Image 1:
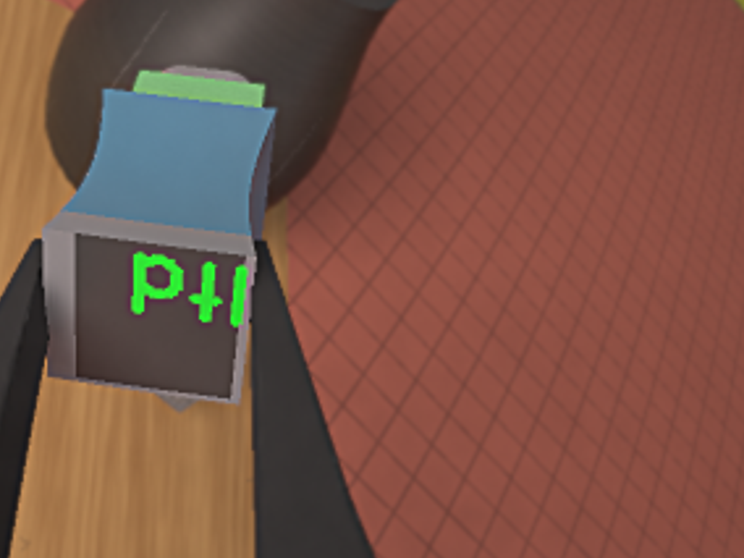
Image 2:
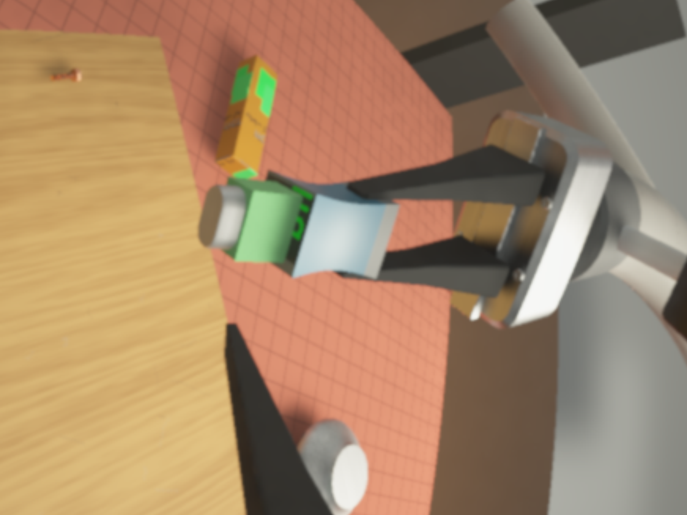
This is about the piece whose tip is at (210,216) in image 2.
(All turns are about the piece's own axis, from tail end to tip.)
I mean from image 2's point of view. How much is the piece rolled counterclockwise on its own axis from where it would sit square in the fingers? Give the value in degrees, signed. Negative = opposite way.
5.1

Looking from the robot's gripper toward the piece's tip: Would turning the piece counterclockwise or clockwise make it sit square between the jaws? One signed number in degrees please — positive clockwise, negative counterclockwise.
-5.1

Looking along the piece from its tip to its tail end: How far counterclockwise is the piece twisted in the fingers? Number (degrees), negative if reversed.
5.1

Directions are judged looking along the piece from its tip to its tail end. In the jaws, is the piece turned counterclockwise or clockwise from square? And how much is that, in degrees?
Counterclockwise, 5.1°
